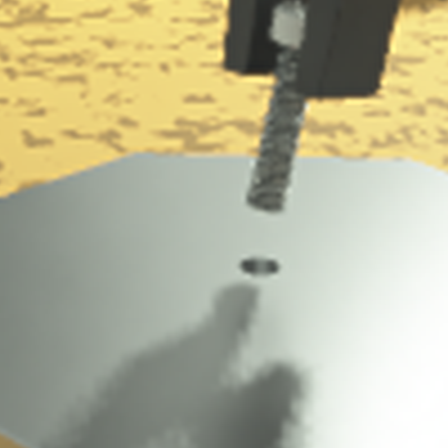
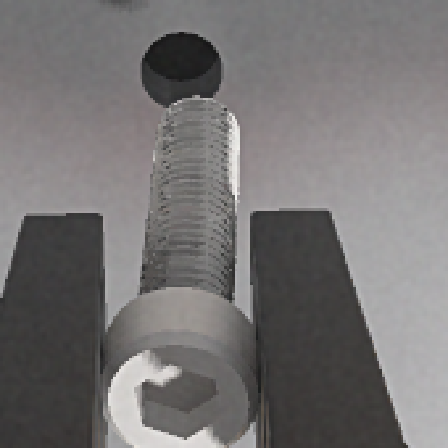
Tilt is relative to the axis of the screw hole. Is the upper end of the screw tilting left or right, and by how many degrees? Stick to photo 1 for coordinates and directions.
Right, 10.0 degrees
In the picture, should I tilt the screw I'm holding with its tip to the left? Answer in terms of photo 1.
No
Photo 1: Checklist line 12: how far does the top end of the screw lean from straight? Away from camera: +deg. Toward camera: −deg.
5.7°
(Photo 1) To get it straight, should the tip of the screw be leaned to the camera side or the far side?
Lean it 5.7° to the far side.
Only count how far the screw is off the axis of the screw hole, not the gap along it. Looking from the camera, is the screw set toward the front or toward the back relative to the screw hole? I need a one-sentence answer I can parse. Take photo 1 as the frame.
It is set toward the back.
